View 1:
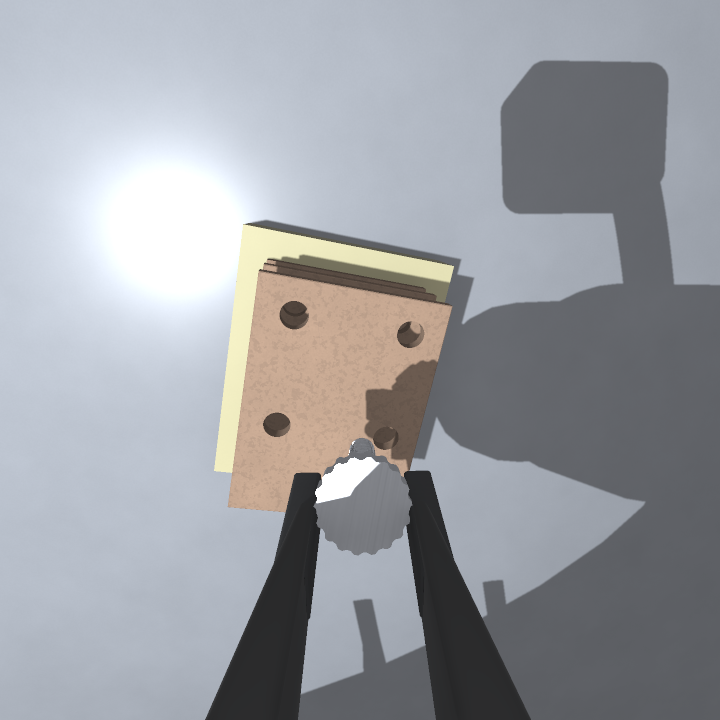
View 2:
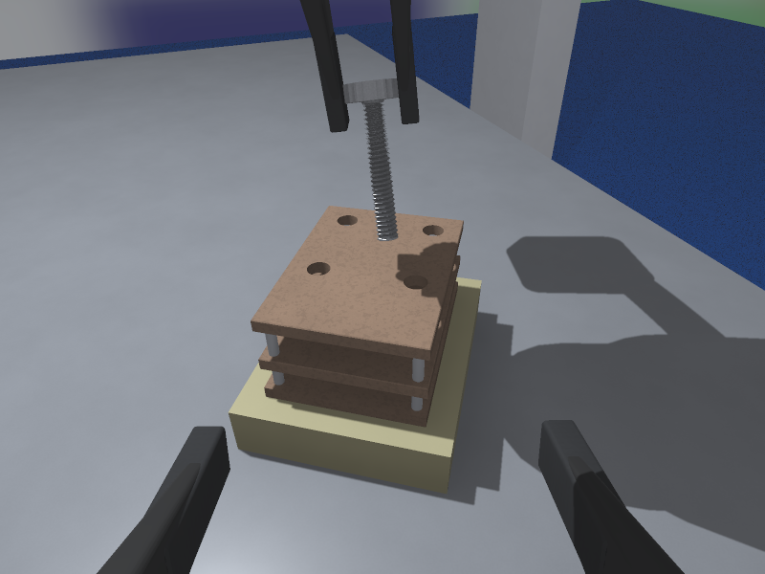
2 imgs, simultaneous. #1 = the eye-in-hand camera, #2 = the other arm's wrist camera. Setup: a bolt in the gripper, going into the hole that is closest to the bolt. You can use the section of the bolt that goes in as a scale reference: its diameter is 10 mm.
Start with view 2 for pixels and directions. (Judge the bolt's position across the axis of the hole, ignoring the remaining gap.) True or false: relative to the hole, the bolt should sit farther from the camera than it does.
False
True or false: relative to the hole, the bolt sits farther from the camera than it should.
True
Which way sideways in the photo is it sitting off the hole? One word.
left
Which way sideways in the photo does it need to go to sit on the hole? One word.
right
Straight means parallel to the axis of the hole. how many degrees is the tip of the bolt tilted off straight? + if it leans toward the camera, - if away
+18°
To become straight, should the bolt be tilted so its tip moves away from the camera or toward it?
It should be tilted so its tip moves away from the camera.
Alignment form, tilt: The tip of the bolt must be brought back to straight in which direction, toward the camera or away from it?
The tip must be brought back 18° away from the camera.
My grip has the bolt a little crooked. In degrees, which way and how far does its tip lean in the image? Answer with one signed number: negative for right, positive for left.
-6°
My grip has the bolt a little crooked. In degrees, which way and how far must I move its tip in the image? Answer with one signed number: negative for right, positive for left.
6°
